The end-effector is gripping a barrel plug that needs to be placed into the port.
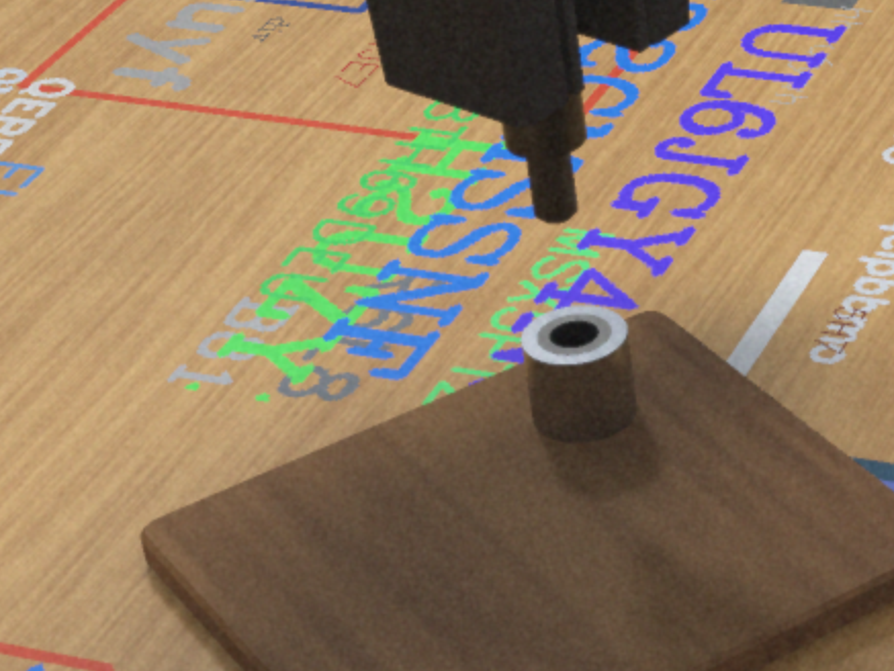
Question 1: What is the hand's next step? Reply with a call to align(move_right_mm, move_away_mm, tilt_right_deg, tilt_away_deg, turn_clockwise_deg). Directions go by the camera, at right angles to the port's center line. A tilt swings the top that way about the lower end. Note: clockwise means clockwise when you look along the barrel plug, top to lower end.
align(0.1, -0.1, 0, 0, 0)

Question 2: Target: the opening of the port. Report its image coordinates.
(574,334)

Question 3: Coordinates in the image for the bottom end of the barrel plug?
(556,216)

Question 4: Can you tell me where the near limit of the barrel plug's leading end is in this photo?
(557,224)

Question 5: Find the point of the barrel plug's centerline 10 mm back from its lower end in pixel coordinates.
(546,145)

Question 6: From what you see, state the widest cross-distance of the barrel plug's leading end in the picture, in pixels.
31

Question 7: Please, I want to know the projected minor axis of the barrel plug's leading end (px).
16

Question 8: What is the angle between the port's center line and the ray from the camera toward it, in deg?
57

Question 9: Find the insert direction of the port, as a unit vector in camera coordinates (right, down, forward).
[0.05, 0.84, 0.54]

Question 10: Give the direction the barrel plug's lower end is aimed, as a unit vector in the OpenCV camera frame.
[0.05, 0.84, 0.54]

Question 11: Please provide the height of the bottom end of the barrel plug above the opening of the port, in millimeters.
17.4

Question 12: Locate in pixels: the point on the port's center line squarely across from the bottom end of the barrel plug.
(557,216)
